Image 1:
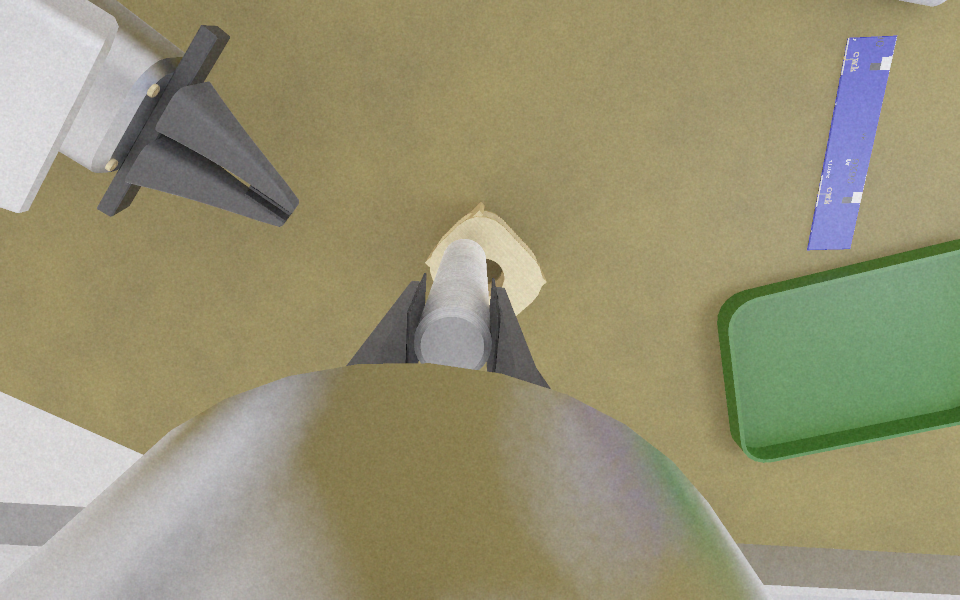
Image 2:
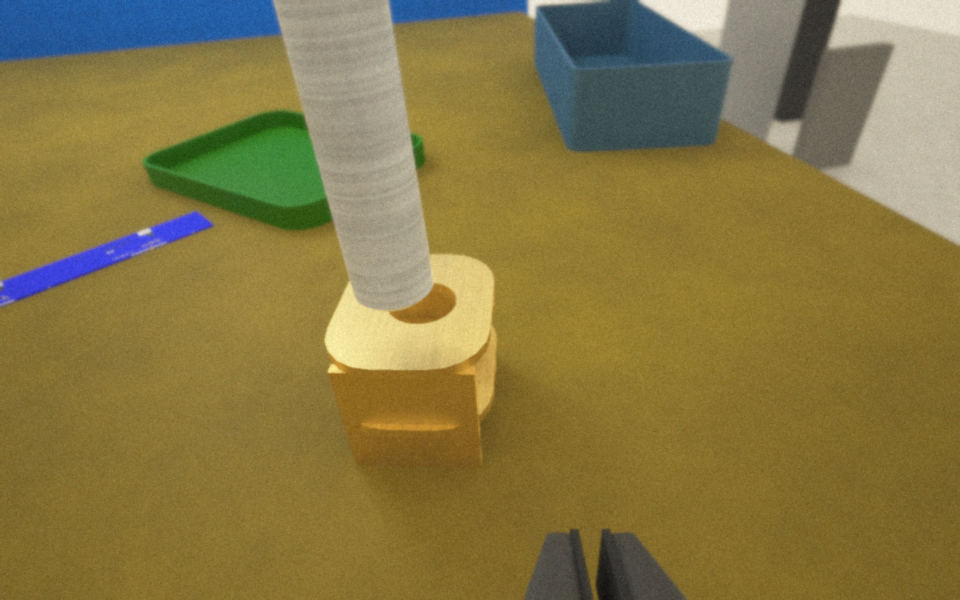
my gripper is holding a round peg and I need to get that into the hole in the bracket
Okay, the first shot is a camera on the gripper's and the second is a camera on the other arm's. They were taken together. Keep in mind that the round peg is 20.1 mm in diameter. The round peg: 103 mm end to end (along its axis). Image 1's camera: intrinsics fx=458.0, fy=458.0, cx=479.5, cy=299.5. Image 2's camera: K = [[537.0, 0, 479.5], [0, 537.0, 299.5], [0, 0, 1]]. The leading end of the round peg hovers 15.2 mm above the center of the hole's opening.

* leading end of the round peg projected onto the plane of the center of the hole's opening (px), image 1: (466, 252)
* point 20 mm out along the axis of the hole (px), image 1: (483, 289)
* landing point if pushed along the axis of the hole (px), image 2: (403, 337)
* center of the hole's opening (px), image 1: (484, 278)
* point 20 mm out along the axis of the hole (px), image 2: (413, 243)
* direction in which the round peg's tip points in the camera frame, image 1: [0.00, -0.30, 0.95]
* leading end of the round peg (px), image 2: (395, 292)
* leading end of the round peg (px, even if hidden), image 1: (464, 259)
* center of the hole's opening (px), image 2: (422, 302)

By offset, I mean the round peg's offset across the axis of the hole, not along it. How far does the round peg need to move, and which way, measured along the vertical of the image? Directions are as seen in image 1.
13 mm toward the bottom
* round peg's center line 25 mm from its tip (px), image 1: (462, 272)

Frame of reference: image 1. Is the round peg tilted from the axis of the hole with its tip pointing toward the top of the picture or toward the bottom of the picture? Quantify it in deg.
down, 1.0°

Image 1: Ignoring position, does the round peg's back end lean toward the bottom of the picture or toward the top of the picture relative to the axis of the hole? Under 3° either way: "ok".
ok
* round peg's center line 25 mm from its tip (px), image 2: (375, 201)

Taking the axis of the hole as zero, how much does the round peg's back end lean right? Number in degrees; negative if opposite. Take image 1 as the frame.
1.7
